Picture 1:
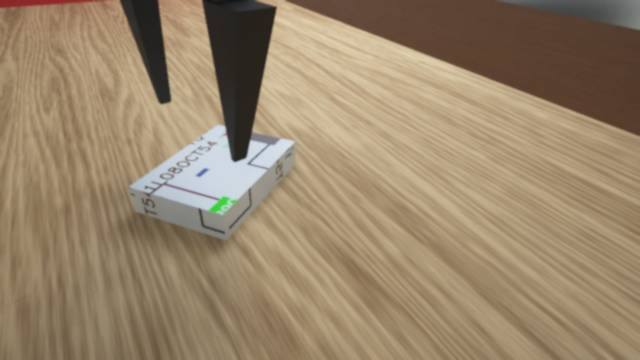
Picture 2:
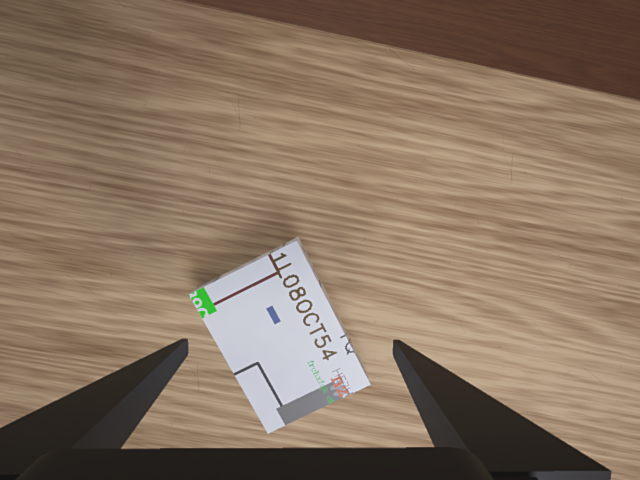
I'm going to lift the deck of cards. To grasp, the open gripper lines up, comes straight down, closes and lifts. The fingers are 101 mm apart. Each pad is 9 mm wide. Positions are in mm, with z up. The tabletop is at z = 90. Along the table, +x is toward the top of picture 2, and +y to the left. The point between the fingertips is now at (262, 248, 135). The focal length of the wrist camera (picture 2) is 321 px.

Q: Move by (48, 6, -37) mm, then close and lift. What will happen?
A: A finger catches its edge, and pushes it aside.

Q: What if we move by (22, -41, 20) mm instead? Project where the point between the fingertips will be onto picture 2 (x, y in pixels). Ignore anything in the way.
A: (382, 318)

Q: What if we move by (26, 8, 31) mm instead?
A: (265, 319)
